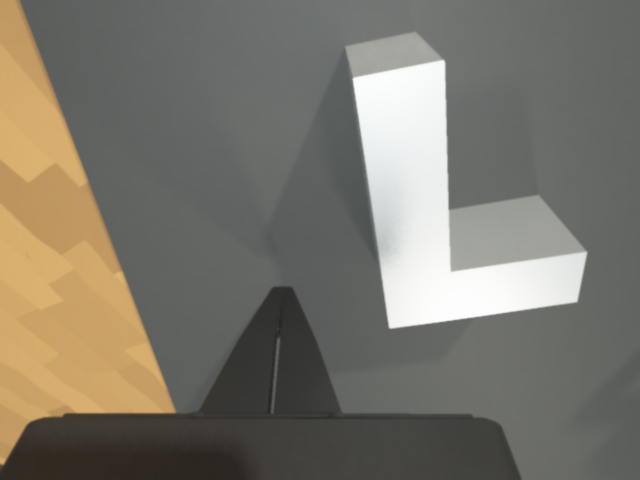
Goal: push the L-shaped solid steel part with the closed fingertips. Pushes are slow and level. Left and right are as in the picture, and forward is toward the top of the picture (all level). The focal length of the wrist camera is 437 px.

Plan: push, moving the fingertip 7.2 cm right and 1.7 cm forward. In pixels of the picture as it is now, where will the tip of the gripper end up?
[488, 251]

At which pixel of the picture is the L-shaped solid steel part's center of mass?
[434, 213]

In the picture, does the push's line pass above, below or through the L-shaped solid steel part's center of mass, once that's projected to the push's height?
Below it

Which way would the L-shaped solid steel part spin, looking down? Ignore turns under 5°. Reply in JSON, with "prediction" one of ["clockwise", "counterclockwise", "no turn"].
{"prediction": "counterclockwise"}
